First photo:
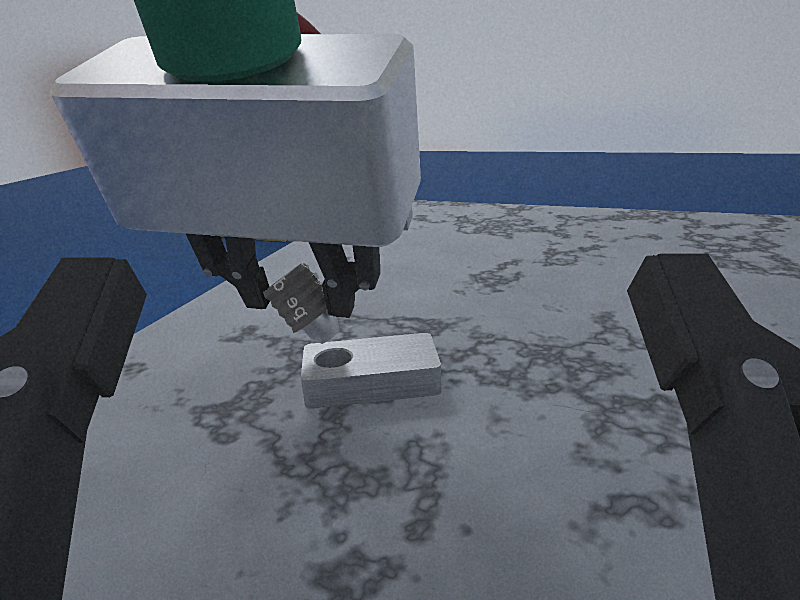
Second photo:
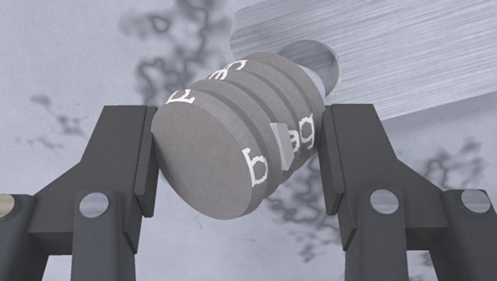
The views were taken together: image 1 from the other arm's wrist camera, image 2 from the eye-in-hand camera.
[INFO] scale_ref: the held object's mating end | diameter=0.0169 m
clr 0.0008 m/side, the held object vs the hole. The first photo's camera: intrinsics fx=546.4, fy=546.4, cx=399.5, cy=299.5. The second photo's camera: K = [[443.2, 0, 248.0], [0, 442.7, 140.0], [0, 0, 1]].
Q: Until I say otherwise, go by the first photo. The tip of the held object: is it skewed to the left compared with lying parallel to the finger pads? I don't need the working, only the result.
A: No
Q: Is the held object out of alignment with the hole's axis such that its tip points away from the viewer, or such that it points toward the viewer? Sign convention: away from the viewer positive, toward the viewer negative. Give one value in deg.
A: -16
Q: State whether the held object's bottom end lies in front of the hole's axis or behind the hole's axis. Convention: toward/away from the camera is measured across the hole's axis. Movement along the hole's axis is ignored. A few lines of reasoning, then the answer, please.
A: The first photo: tip at (330, 336), hole at (333, 357)
The second photo: tip at (303, 89), hole at (304, 76)
Let g be the gap along the axis, d the offset away from the first photo's camera, and s the offset to the right in the first photo
s ≈ -0.2 mm
In the first photo it looks 10.5 mm out along the axis: 0.87 g + 0.49 d = 10.5
In the second photo it looks 3.0 mm out along the axis: 0.45 g - 0.88 d - 0.15 s = 3.0
Solving: g = 10.8 mm, d = 2.2 mm
Final answer: Behind
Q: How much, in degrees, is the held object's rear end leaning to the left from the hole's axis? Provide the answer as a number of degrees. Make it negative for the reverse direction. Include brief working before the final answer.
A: Tip at (330, 336)
30 mm back along its center line: (293, 289)
If it were straight, that would be at (324, 281)
The difference has a component of 32.2 px to the left
At about 2.08 px/mm, that's 32.2 / 2.08 = 15.5 mm
Its rear end leans asin(15.5 / 30) = 31° that way, so its tip points to the right
Final answer: +31
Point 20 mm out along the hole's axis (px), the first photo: (329, 322)
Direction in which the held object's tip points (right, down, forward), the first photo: [0.59, 0.79, 0.18]
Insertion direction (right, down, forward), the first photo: [0.05, 0.91, 0.41]
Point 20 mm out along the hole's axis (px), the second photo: (310, 116)
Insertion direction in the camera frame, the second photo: [0.03, -0.57, 0.82]
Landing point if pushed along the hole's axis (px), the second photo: (300, 69)
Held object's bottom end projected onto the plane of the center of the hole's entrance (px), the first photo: (332, 355)
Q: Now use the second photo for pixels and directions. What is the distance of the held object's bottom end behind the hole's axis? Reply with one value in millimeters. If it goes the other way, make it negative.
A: -2.1
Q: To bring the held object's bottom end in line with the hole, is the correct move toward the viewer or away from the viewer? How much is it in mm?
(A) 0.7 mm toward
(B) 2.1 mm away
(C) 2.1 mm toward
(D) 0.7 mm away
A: B
